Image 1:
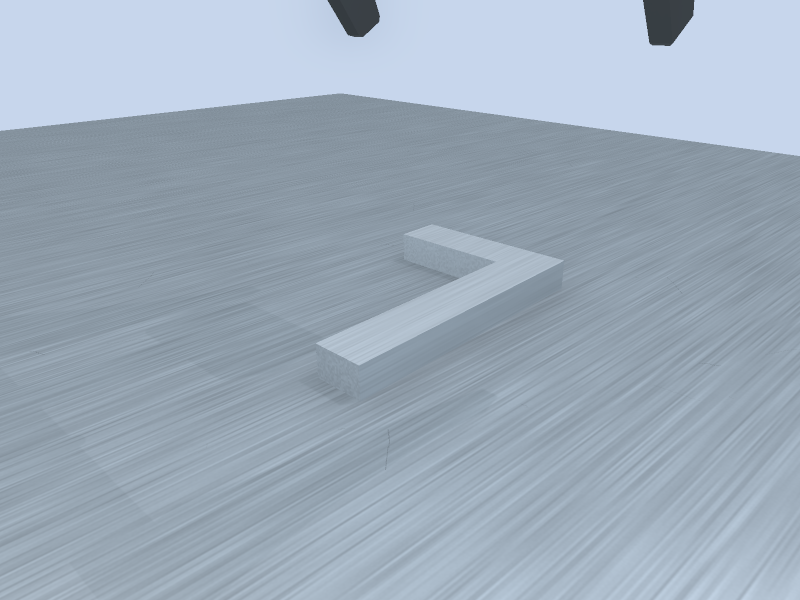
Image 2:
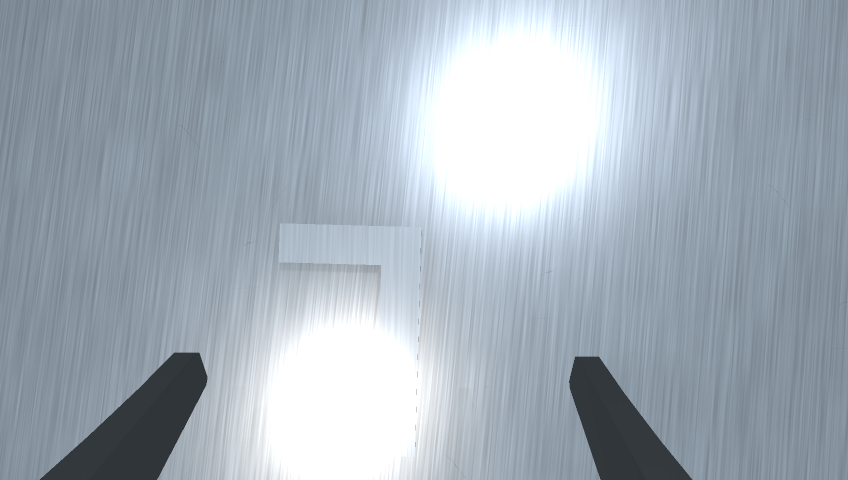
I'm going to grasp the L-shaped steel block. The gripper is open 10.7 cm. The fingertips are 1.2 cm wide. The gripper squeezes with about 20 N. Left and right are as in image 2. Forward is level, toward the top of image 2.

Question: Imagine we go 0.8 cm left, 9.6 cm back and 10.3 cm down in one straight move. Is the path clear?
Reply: No.
